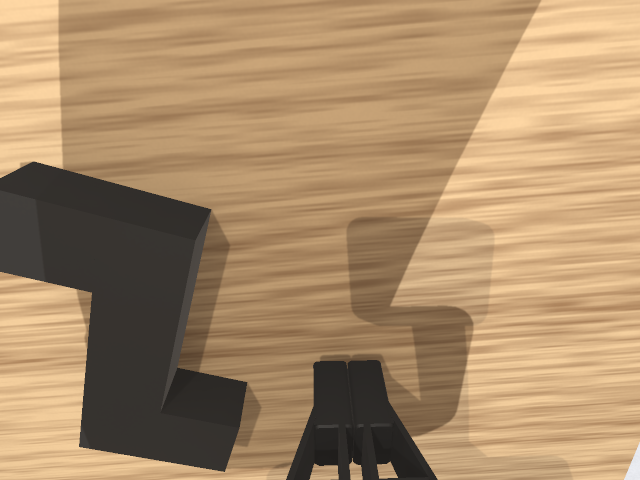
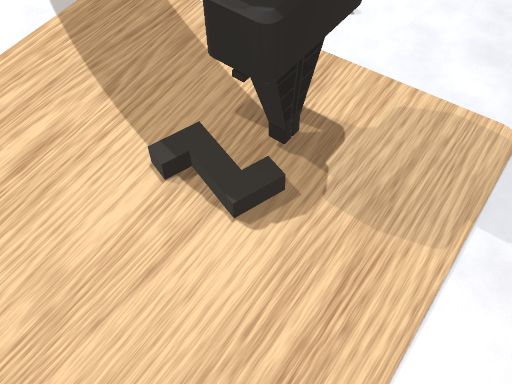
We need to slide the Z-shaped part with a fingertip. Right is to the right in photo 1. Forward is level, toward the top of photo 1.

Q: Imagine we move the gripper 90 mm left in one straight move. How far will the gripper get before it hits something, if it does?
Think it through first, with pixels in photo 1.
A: Path of the gripper's tip: (346, 378) to (52, 383)
Height above the table: 9 mm to 9 mm
After 28 mm, a finger hits the Z-shaped part at (219, 424).
Answer: About 28 mm

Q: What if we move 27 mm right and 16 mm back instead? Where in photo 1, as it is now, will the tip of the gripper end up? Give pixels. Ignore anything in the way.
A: (427, 412)
